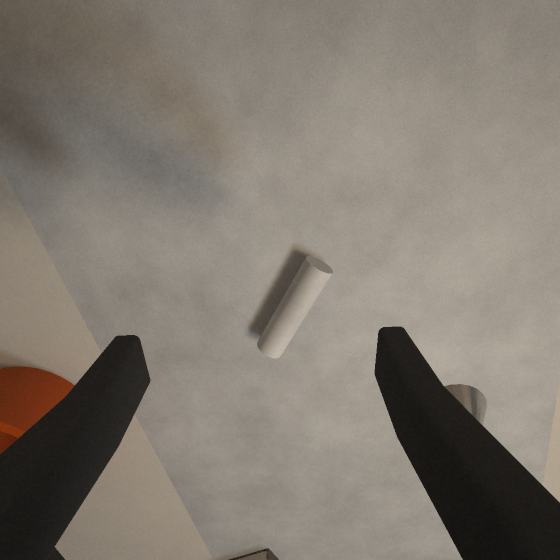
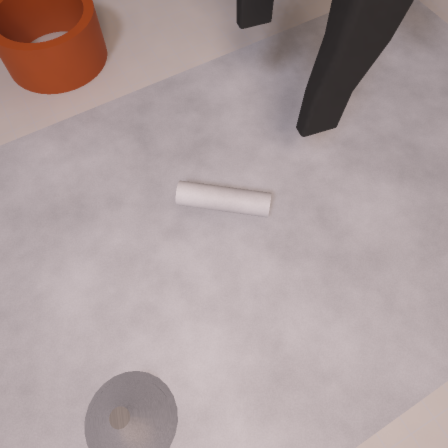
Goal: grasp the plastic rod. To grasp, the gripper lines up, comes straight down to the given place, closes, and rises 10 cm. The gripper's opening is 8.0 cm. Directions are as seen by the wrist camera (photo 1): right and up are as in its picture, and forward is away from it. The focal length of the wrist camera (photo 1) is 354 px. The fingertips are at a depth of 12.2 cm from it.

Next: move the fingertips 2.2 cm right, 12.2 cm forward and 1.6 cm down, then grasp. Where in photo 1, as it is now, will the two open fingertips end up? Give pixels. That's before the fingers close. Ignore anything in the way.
(243, 343) and (359, 339)

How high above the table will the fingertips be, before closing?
0.8 cm

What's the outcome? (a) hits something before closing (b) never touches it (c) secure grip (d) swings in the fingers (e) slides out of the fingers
c
